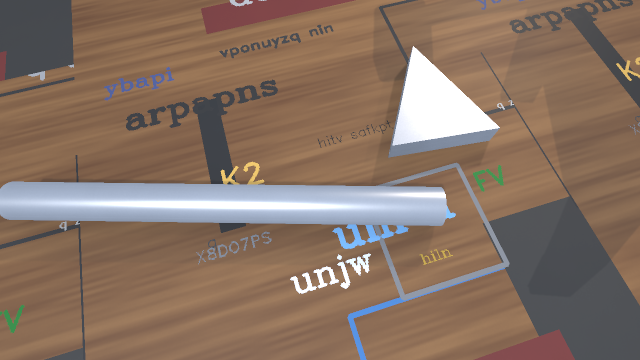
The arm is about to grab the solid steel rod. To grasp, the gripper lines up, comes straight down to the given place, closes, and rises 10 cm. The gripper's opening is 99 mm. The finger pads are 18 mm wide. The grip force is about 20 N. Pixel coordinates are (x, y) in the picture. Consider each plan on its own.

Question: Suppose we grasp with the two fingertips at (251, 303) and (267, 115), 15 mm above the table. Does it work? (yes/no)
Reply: no

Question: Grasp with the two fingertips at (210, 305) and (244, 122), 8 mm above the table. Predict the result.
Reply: It's held firmly, and lifts cleanly.
